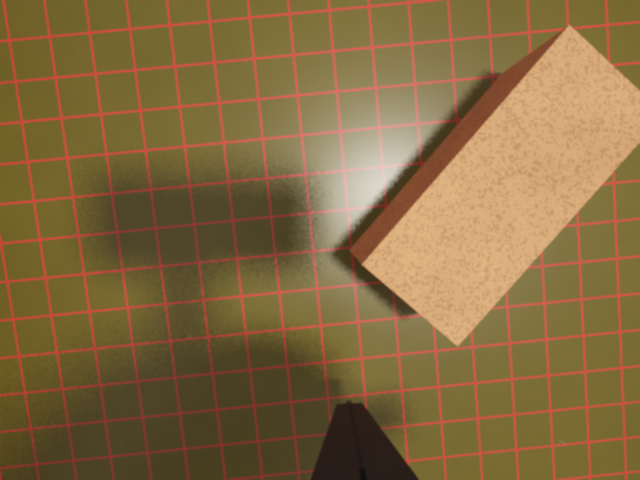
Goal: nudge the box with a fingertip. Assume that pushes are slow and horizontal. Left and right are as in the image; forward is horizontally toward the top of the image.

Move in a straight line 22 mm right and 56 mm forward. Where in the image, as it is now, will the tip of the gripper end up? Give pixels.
(418, 246)

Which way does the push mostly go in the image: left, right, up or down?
up

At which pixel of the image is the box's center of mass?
(482, 192)

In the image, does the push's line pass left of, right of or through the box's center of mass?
Left of it

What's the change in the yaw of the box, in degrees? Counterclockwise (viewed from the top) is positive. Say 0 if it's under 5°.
-7

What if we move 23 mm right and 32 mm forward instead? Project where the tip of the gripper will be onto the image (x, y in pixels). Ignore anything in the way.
(419, 317)

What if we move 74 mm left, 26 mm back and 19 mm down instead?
(148, 456)
